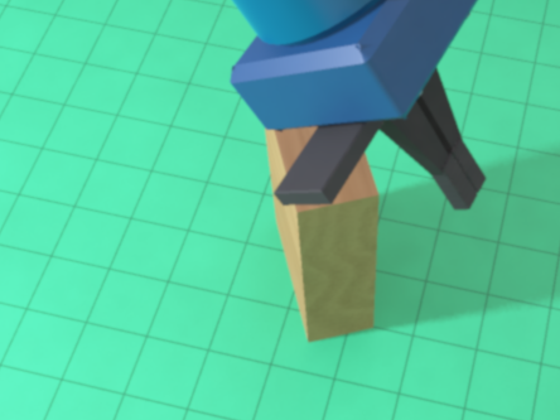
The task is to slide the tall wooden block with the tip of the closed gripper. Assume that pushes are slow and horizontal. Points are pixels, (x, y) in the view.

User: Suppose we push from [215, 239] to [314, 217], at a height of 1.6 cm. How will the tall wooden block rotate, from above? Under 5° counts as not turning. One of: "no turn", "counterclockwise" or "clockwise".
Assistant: clockwise
